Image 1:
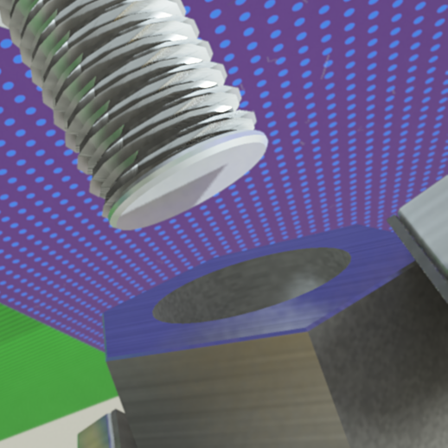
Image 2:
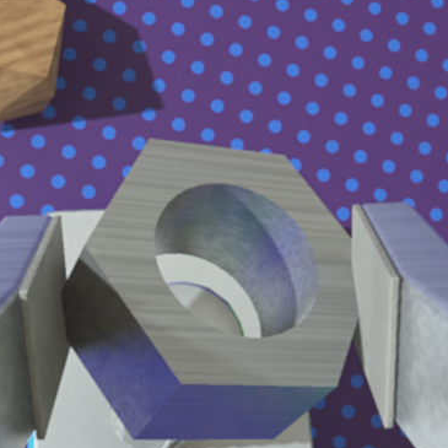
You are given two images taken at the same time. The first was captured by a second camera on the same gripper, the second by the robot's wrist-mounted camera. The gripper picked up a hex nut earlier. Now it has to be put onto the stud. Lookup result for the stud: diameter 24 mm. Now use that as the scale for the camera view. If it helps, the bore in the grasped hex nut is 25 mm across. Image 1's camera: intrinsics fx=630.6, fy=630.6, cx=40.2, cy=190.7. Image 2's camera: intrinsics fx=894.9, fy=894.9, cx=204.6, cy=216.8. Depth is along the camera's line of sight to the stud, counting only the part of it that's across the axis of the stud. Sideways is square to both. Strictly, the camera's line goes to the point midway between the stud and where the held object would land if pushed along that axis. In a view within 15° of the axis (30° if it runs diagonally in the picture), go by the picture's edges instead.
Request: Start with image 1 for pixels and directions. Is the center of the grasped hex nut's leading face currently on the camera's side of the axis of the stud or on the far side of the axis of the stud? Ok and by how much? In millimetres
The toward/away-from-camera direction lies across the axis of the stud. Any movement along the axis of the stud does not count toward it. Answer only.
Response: Far side, 0.9 mm
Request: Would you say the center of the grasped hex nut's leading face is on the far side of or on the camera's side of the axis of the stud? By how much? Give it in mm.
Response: Far side, 0.9 mm
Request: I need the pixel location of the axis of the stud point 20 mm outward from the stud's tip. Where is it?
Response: x=271, y=328
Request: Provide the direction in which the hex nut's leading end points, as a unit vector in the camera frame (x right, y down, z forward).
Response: [-0.35, -0.94, -0.01]
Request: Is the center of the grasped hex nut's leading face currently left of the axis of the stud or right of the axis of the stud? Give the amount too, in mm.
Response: Right, 0.2 mm
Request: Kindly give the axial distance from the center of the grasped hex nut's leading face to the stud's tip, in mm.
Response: 13.9 mm
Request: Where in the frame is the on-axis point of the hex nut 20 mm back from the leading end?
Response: x=300, y=430
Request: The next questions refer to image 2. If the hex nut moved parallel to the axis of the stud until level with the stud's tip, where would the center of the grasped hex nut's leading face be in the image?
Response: x=180, y=340
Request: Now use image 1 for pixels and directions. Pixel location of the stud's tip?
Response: x=190, y=189
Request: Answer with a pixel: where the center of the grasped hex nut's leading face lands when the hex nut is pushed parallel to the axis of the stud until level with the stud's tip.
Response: x=192, y=189
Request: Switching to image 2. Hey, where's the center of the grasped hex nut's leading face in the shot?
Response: x=188, y=321
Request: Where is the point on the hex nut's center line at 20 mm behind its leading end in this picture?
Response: x=237, y=258
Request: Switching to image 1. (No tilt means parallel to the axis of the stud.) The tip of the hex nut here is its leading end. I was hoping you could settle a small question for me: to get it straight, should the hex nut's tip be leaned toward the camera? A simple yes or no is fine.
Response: No
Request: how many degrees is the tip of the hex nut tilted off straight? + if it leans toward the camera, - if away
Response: +18°
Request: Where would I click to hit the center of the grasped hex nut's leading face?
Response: x=246, y=283
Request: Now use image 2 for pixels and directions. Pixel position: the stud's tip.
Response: x=180, y=345
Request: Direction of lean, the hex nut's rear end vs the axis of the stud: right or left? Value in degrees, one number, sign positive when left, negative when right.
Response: -15
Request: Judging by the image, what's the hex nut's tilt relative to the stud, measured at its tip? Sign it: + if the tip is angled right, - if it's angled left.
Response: -15°
